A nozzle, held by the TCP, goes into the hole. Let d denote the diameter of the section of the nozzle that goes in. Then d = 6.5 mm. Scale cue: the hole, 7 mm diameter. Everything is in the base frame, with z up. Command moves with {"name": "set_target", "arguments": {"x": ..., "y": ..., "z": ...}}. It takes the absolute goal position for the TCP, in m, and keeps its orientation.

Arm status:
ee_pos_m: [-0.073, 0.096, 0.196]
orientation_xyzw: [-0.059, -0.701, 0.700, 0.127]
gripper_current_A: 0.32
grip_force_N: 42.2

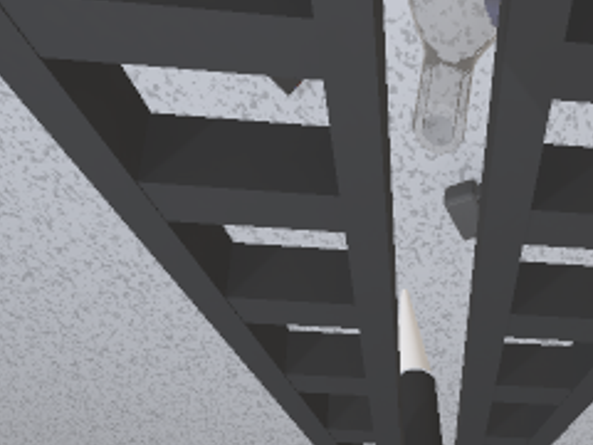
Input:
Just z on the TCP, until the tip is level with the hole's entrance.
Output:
{"name": "set_target", "arguments": {"x": -0.073, "y": 0.096, "z": 0.149}}

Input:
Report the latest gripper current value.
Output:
0.32 A
